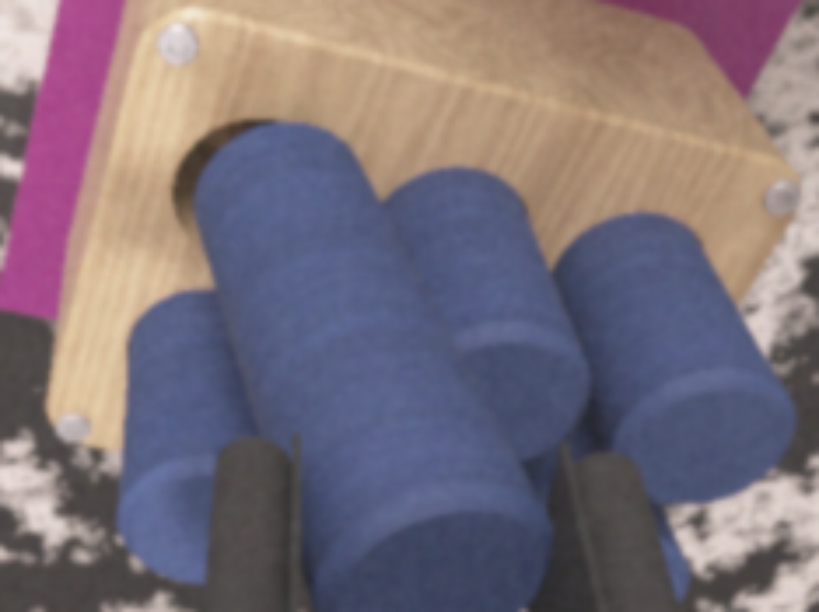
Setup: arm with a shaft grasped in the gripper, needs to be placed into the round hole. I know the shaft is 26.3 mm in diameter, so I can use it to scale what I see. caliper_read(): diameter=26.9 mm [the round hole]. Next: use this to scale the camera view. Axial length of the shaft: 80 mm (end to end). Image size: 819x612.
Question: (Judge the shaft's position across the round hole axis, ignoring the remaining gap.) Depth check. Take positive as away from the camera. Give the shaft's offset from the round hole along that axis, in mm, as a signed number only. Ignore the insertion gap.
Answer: -4.4
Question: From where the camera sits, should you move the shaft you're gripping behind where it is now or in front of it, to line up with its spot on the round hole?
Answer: Behind
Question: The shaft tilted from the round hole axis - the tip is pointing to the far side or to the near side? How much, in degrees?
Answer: Near side, 1°
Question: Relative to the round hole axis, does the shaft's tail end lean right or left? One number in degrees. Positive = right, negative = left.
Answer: 9
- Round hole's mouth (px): (257, 194)
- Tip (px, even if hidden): (277, 194)
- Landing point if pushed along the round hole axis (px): (275, 168)
